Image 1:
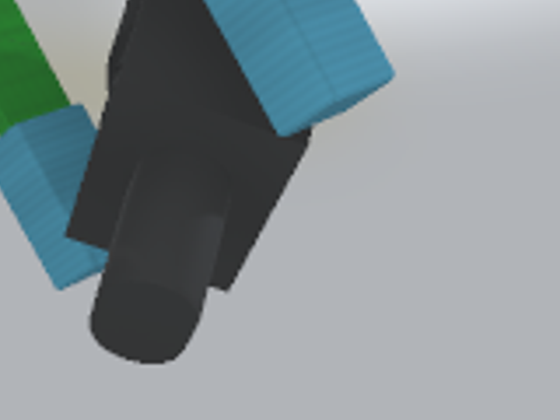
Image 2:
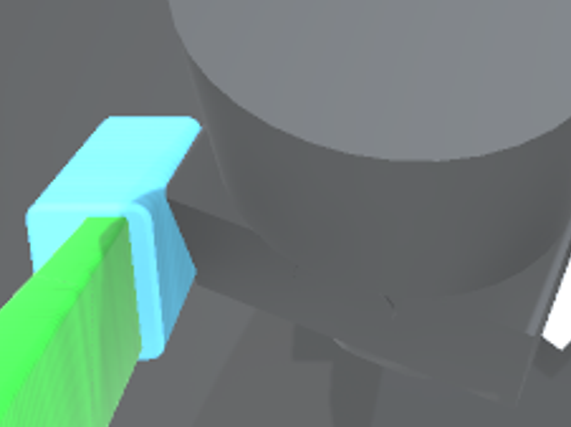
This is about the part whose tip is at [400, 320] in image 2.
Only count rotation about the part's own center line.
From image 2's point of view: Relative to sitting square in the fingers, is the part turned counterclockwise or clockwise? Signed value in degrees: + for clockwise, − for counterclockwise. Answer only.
22
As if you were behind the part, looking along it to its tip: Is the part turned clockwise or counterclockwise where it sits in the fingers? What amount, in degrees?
clockwise, 22°
